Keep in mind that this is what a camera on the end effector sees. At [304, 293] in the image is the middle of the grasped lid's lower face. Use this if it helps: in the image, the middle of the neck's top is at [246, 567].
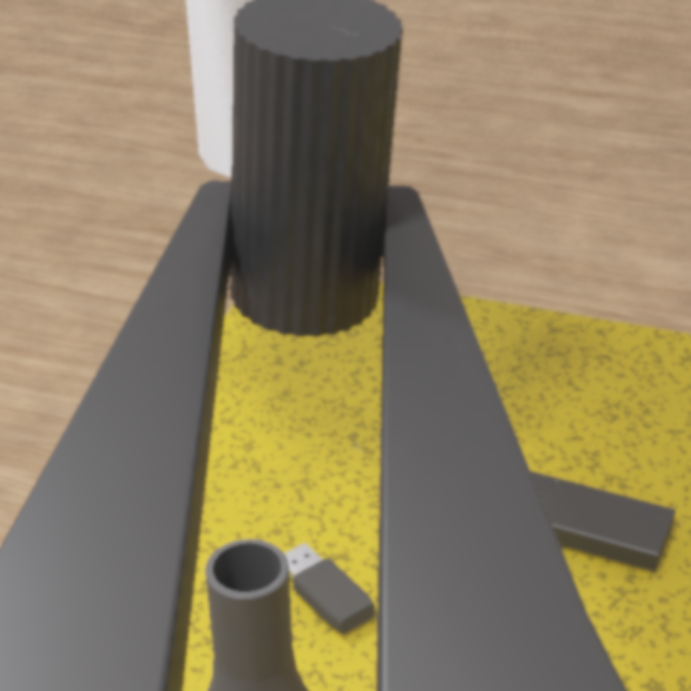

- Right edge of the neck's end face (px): [289, 564]
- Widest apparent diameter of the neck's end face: 84 px
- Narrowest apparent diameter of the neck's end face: 59 px
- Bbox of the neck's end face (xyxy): [204, 538, 288, 597]
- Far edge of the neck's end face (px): [246, 538]
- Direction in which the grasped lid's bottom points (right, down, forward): [-0.04, 0.78, 0.62]
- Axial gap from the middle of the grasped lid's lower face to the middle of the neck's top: 44.9 mm
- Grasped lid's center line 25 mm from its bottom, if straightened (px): [296, 70]
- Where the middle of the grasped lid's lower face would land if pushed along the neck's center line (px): [315, 598]
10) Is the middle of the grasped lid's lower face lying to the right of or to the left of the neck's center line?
Right
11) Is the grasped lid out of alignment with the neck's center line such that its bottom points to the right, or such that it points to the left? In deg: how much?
Left, 4 degrees
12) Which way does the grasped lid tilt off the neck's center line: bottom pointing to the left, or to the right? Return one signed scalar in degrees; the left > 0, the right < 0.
4
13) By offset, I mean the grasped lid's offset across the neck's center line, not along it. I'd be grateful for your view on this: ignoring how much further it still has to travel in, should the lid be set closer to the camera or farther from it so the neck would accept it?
farther
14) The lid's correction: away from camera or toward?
Away from the camera.
